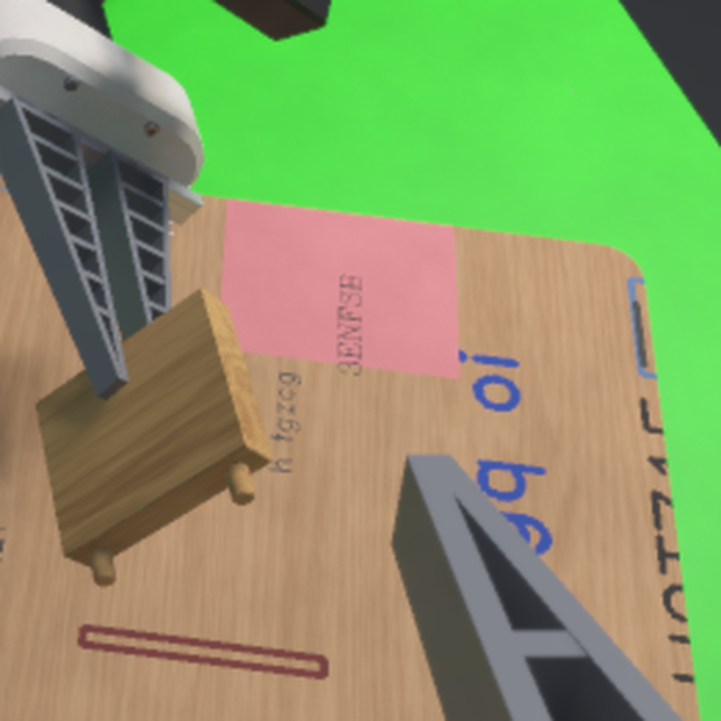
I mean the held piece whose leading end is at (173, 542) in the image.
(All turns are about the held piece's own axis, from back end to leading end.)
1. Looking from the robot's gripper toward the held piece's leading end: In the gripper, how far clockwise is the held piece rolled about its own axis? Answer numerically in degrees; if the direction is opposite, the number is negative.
-7
